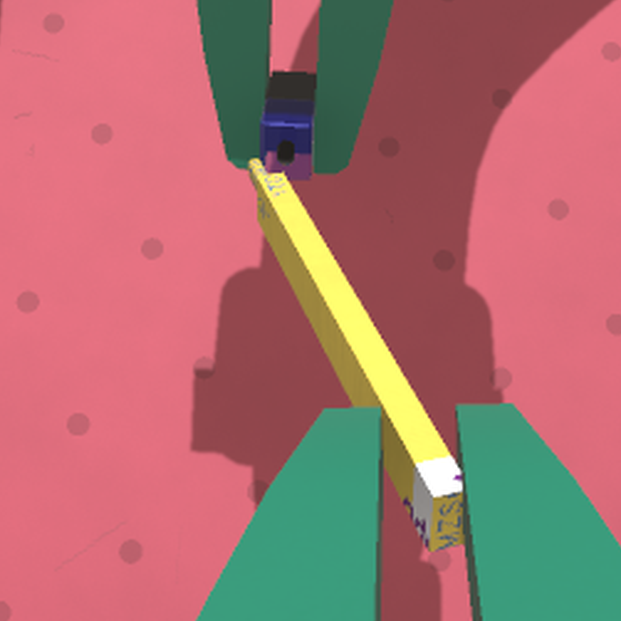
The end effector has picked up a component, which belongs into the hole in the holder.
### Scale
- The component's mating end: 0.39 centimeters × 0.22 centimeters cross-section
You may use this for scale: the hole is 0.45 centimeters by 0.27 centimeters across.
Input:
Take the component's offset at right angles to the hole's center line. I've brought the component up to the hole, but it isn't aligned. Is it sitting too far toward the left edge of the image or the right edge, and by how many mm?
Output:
The left edge, 4.5 mm
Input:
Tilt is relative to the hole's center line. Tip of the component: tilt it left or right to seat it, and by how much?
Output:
Right by 19.5°
